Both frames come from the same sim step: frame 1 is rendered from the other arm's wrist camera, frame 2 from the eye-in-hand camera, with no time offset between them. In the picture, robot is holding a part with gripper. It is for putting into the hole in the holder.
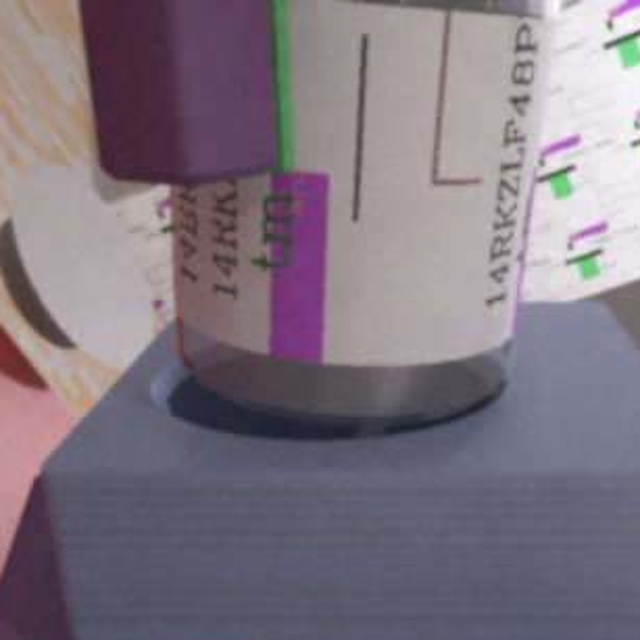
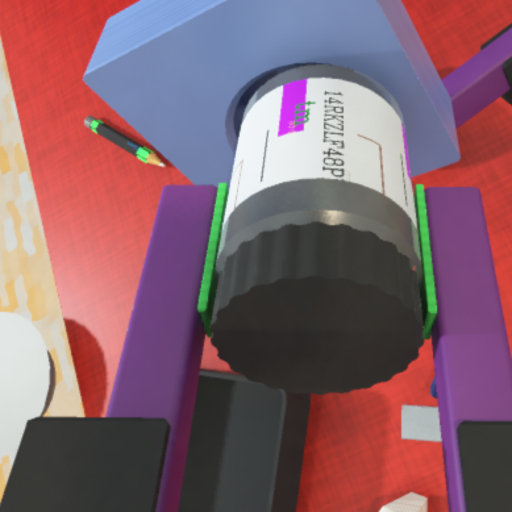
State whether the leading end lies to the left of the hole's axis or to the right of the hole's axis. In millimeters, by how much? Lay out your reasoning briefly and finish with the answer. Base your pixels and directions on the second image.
Leading end at (323, 130), hole at (313, 134)
Gap along the axis ≈ 2.8 mm
Pushed straight in, it lands at (323, 123)
Its miss has a component of 10.0 px right
Scale that way ≈ 3.82 px/mm
Offset = 10.0 / 3.82 = 2.6 mm
=> 2.6 mm right
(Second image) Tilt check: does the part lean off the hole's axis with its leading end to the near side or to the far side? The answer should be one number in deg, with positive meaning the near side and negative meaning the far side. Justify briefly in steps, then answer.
Leading end at (323, 130)
50 mm back along its center line: (319, 285)
If it were straight, that would be at (318, 299)
The difference has a component of 12.6 px to the near side
At about 2.61 px/mm, that's 12.6 / 2.61 = 4.8 mm
Its rear end leans asin(4.8 / 50) = 6° that way, so its leading end points to the far side
=> -6
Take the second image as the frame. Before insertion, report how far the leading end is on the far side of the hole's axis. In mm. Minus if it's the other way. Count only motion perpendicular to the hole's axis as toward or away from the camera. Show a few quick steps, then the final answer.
The second image: leading end at (323, 130), hole at (313, 134)
The first image: leading end at (345, 364), hole at (331, 375)
Let g be the gap along the axis, d the offset away from the second image's camera, and s the offset to the right in the second image
s ≈ 2.6 mm
In the second image it looks -1.1 mm out along the axis: 0.69 g + 0.73 d - 0.01 s = -1.1
In the first image it looks 1.3 mm out along the axis: 0.95 g + 0.18 d - 0.25 s = 1.3
Solving: g = 2.8 mm, d = -4.2 mm
=> -4.2
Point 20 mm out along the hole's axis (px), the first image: (325, 219)
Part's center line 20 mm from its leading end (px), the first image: (353, 202)
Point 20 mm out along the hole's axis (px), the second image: (310, 191)
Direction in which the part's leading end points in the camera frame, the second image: [0.01, -0.72, 0.70]
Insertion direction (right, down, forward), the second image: [0.01, -0.78, 0.62]
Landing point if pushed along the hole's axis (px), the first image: (346, 386)
